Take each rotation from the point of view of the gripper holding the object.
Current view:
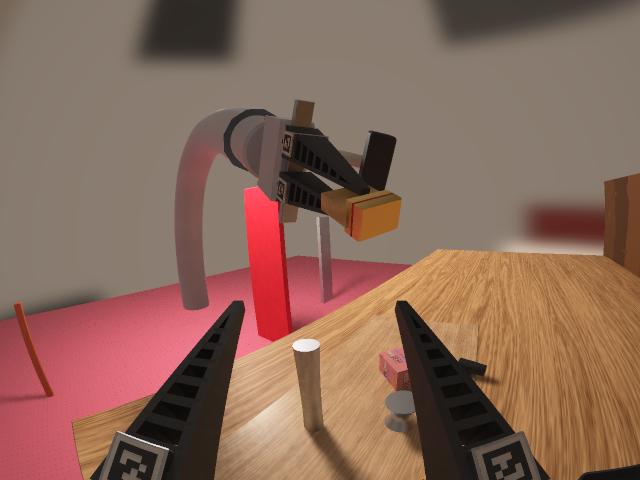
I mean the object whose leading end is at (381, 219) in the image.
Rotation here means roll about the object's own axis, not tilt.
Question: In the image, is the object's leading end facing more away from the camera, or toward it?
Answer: toward
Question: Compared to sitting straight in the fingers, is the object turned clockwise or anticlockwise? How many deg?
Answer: clockwise, 11.3°
